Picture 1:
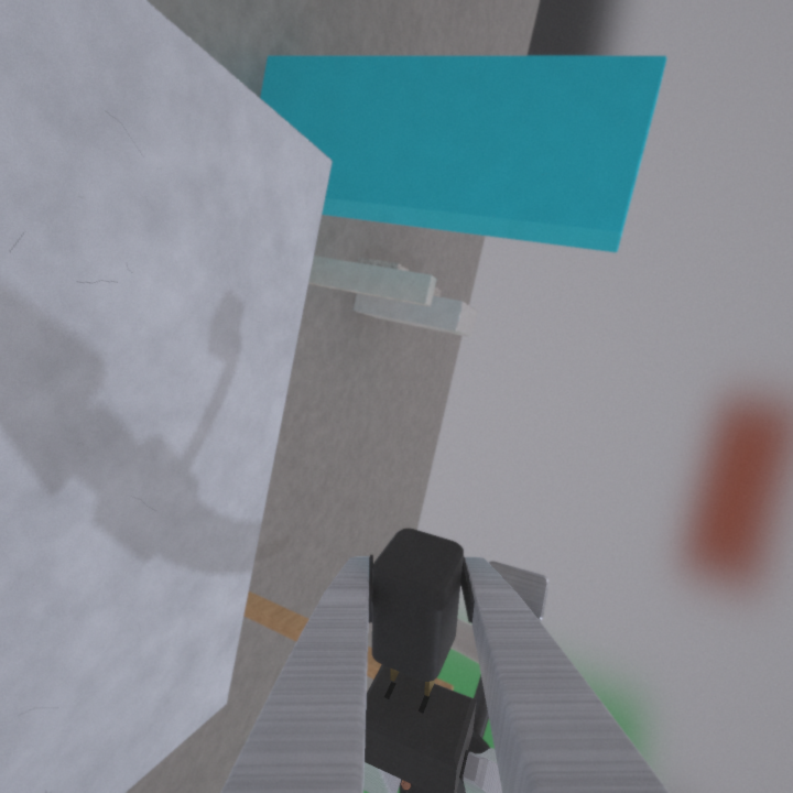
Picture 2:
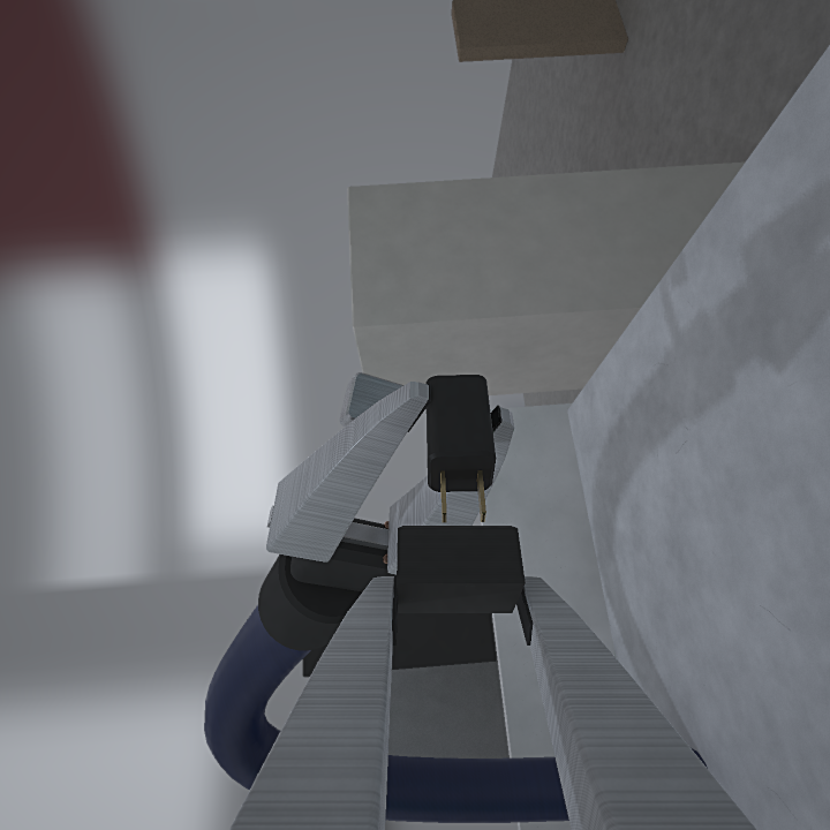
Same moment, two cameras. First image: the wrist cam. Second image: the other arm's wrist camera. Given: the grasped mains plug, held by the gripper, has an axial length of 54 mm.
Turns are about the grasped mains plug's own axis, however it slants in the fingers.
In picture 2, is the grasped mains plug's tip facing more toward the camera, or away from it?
toward
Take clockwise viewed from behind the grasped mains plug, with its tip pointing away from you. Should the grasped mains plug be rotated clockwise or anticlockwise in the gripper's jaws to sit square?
anticlockwise
